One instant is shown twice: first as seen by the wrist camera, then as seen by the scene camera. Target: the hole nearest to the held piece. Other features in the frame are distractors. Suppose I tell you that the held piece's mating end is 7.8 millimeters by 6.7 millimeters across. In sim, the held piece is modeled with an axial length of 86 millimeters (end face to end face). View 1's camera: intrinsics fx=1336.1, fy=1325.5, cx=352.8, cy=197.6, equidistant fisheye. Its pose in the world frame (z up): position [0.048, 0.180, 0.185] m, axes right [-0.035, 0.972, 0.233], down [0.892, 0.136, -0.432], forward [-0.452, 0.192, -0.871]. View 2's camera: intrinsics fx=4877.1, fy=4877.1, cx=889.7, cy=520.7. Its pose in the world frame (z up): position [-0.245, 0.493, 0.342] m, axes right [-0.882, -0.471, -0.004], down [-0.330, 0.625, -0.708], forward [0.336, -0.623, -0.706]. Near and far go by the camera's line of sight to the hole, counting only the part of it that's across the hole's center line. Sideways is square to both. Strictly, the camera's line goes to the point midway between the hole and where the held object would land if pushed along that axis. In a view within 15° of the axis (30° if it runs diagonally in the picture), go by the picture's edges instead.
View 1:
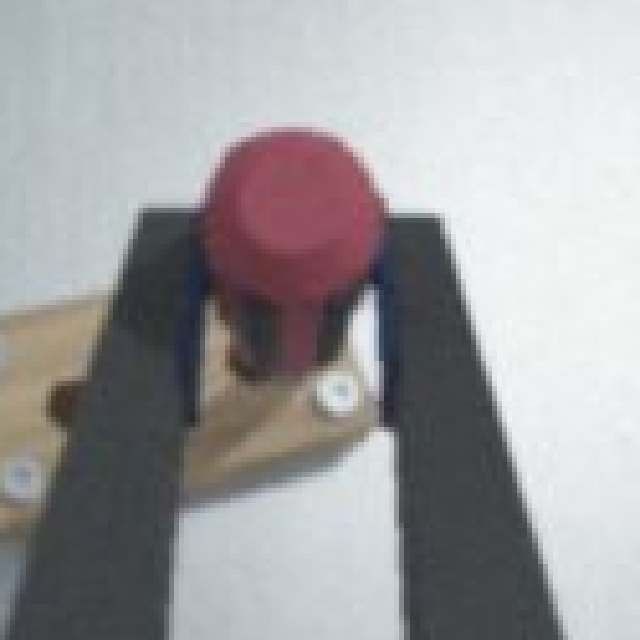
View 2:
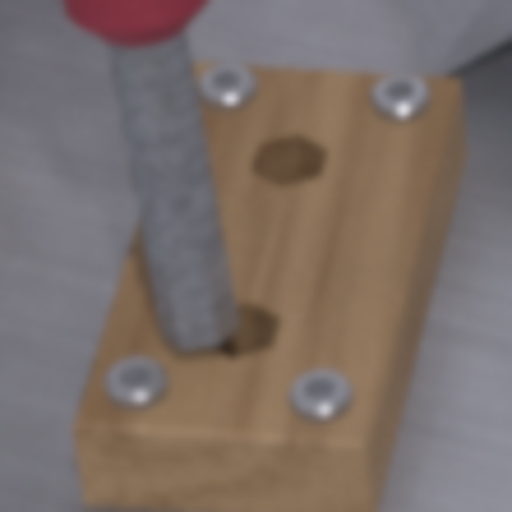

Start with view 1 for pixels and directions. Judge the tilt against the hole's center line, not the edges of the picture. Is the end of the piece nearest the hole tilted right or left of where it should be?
right
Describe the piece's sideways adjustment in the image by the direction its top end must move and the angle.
Right, 5°
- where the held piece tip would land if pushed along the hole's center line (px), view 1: (285, 370)
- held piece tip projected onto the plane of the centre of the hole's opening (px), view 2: (204, 354)
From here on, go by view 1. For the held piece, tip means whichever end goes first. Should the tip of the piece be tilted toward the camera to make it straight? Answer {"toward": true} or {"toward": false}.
{"toward": true}
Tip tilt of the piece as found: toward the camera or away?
As found, the tip is tilted 14° away from the camera.
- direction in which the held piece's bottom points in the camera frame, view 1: [-0.05, 0.27, 0.96]
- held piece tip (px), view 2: (202, 334)
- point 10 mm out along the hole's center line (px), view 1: (265, 335)
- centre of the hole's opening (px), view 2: (240, 330)
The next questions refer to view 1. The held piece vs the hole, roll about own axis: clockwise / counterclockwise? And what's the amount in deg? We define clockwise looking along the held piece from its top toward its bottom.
clockwise, 19 deg
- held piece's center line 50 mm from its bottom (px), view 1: (290, 293)
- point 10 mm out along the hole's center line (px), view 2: (230, 255)
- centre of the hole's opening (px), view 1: (253, 358)
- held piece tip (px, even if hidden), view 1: (289, 364)
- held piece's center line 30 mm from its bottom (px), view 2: (151, 63)
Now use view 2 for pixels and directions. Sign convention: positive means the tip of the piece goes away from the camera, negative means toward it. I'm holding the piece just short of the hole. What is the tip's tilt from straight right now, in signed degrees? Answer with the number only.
-15
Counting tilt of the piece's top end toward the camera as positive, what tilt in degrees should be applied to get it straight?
15°
